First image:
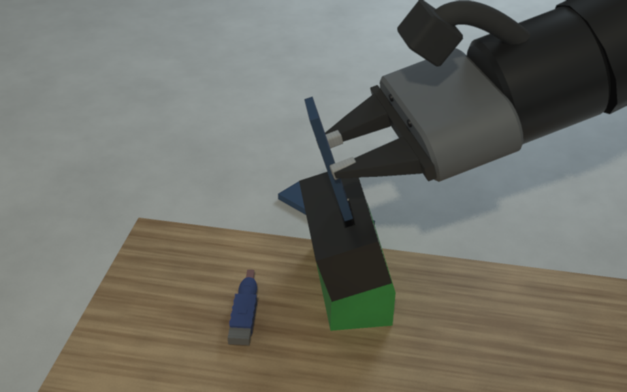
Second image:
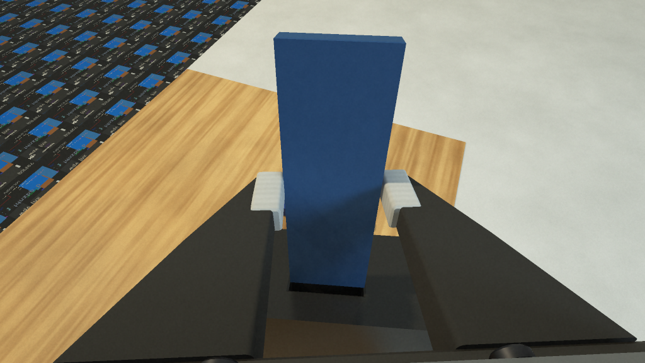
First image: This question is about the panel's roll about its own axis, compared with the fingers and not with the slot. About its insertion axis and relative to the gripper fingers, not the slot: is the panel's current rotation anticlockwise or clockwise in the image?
clockwise

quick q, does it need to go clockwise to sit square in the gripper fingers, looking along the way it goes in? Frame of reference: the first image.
no
